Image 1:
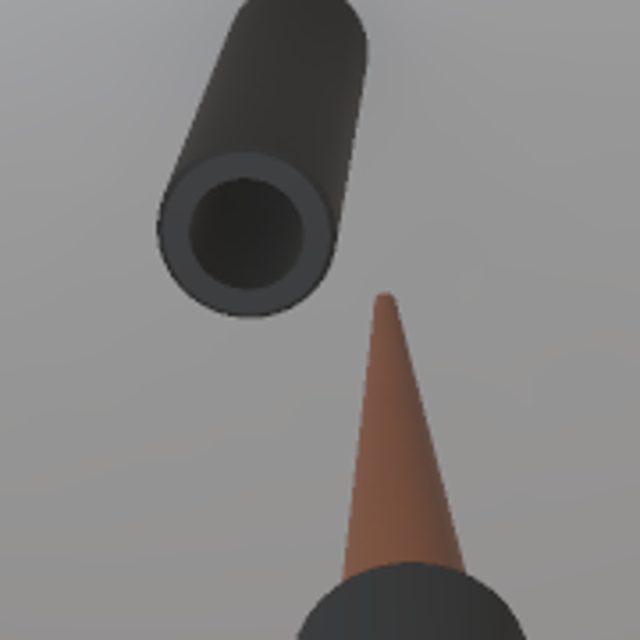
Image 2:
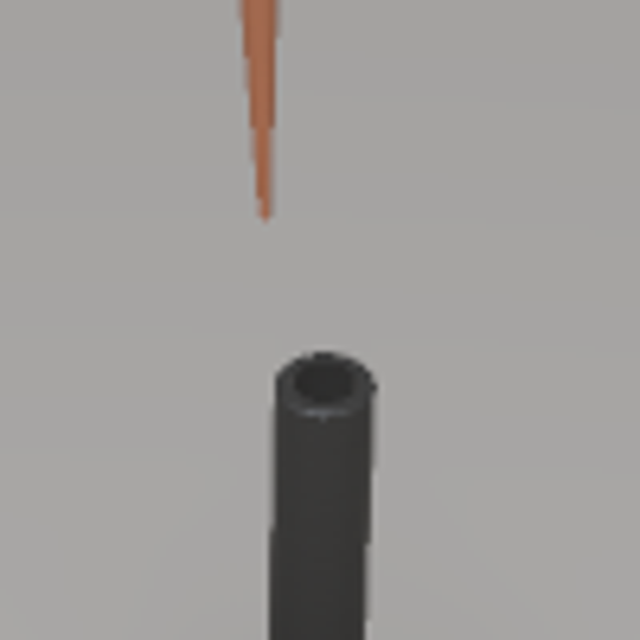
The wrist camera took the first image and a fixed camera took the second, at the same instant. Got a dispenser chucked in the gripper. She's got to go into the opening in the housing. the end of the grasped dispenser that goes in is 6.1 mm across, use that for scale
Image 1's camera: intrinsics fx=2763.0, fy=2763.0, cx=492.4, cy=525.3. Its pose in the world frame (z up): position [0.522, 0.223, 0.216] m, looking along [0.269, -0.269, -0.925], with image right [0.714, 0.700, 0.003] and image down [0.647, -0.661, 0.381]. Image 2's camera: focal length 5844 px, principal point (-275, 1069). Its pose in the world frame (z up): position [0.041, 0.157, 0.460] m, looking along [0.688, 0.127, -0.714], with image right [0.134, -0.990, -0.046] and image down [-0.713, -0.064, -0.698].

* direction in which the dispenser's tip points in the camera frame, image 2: [0.09, 0.72, 0.69]

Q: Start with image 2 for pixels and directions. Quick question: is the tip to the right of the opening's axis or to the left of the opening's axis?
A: left
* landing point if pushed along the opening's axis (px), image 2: (261, 347)
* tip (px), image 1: (385, 303)
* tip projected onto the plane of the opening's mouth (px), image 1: (394, 213)
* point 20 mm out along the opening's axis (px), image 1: (217, 337)

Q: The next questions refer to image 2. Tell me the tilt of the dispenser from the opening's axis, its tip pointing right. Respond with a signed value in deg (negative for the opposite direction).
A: 2

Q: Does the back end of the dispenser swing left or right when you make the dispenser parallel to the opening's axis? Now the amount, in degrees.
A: 2° right
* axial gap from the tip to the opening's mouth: 18.0 mm
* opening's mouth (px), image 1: (246, 234)
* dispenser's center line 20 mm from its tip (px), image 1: (393, 424)
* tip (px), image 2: (264, 216)

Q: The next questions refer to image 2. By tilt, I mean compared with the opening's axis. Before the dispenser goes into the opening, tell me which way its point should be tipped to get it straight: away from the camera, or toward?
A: Away

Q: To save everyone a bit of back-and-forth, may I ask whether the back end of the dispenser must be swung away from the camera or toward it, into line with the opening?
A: Toward

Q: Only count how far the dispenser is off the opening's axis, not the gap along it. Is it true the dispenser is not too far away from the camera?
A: No
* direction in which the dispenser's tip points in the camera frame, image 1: [-0.06, -0.37, 0.93]
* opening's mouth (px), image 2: (325, 382)

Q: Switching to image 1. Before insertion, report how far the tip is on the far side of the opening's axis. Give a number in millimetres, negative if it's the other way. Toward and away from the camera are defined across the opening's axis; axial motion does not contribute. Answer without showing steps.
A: -3.2

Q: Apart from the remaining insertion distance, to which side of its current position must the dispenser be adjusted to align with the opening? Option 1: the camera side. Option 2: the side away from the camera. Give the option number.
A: 2
